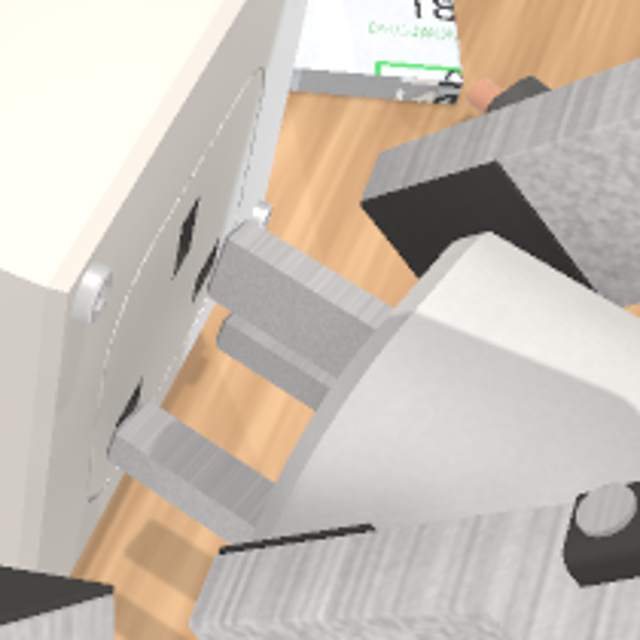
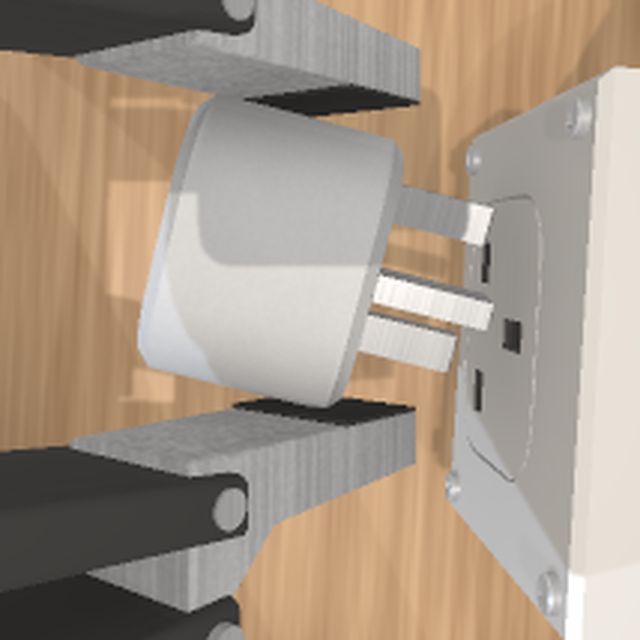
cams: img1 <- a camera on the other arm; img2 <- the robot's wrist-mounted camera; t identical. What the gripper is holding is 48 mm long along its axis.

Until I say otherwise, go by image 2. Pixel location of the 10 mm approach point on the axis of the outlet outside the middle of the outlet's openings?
(436, 328)
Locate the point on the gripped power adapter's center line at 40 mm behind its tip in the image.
(228, 238)
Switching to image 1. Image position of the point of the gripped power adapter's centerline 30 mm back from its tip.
(463, 473)
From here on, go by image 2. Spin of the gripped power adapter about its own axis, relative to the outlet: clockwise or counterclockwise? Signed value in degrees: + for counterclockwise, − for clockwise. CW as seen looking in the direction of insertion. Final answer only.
-9.5
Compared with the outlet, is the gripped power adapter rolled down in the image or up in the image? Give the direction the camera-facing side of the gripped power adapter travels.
down
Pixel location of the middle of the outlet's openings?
(498, 331)
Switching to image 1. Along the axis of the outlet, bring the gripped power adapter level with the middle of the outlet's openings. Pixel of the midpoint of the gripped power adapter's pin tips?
(164, 292)
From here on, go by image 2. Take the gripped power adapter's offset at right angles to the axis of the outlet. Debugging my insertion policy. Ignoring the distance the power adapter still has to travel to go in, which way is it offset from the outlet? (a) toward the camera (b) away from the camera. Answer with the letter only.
a
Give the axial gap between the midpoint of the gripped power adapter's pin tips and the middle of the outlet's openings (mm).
4.3 mm
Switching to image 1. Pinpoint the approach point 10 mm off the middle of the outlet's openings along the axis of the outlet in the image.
(266, 319)
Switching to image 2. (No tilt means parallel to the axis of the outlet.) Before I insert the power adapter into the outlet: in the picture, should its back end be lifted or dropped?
Dropped
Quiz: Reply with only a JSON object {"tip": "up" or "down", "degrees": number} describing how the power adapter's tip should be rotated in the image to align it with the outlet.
{"tip": "up", "degrees": 10.9}
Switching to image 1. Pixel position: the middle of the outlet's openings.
(177, 284)
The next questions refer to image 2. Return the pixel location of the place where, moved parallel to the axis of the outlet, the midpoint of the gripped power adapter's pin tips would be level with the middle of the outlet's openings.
(506, 303)
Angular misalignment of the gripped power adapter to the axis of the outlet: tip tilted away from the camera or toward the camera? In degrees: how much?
toward, 2.8 deg
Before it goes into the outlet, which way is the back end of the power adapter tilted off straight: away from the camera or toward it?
The back end is tilted 2.8° away from the camera.
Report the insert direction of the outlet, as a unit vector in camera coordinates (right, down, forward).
[0.99, 0.07, 0.11]
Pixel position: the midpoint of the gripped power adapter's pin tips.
(479, 302)
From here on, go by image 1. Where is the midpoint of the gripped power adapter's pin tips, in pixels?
(203, 307)
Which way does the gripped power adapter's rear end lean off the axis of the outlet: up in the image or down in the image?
down
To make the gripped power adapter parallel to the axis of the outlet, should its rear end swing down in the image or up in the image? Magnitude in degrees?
up, 10.5 deg
